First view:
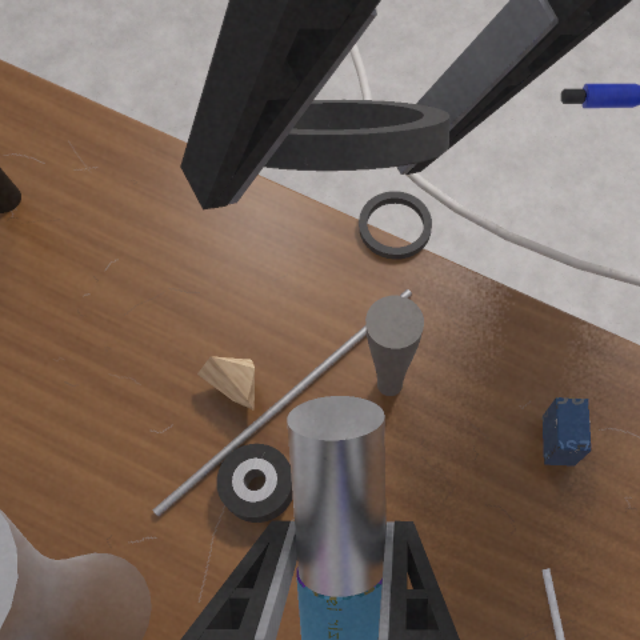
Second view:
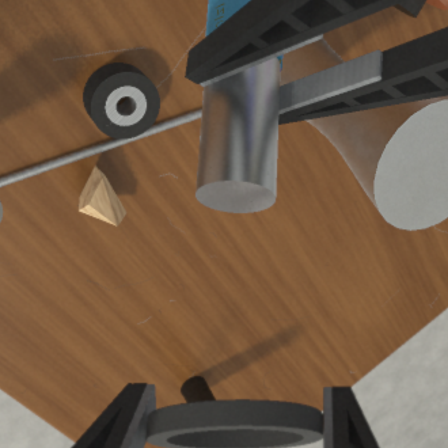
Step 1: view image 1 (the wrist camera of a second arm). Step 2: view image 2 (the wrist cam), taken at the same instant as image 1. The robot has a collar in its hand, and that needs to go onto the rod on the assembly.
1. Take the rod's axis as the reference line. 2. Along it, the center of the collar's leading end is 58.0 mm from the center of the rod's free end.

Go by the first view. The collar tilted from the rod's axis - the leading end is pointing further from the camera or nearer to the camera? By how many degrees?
Further, 3 degrees
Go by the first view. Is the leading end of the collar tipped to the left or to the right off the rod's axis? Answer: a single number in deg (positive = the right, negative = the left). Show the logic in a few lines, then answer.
Leading end at (336, 147)
10 mm back along its center line: (333, 86)
If it were straight, that would be at (334, 86)
The difference has a component of 0.5 px to the left
At about 5.85 px/mm, that's 0.5 / 5.85 = 0.1 mm
Its tail end leans asin(0.1 / 10) = 1° that way, so its leading end points to the right
So: 1
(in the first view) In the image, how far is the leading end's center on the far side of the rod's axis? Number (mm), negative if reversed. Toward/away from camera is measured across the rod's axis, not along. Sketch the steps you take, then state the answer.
The first view: leading end at (336, 147), rod at (336, 416)
The second view: leading end at (236, 415), rod at (235, 197)
Let g be the gap along the axis, d the offset away from the first view's camera, and s the offset to the right in the first view
s ≈ 2.2 mm
In the first view it looks 47.9 mm out along the axis: 0.89 g + 0.46 d = 47.9
In the second view it looks 2.8 mm across the axis (right is positive): -0.58 d - 0.81 s = 2.8
Solving: g = 57.9 mm, d = -7.9 mm
So: -7.9
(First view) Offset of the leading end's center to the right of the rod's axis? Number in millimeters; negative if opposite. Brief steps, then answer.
Leading end at (336, 147), rod at (336, 416)
Gap along the axis ≈ 58.0 mm
Pushed straight on, it lands at (347, 433)
Its miss has a component of 10.3 px to the right
Scale that way ≈ 4.66 px/mm
Offset = 10.3 / 4.66 = 2.2 mm
So: 2.2
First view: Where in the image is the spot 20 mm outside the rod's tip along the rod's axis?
(332, 331)
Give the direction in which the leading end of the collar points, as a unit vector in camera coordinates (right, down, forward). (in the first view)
[0.00, 0.88, 0.47]
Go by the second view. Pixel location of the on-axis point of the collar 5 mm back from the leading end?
(235, 437)
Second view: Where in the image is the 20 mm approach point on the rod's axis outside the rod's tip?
(231, 268)
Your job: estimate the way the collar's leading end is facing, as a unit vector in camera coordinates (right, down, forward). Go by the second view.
[-0.03, -0.92, 0.38]
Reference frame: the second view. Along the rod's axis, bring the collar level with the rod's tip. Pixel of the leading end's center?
(247, 186)
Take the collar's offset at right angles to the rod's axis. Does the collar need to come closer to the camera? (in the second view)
No.
